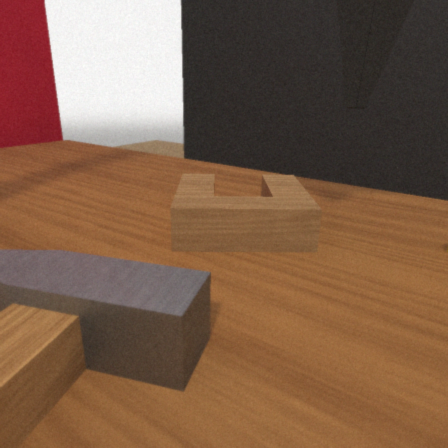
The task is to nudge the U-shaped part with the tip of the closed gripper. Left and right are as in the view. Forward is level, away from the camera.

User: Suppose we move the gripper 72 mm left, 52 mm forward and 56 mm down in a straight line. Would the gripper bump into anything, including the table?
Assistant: No
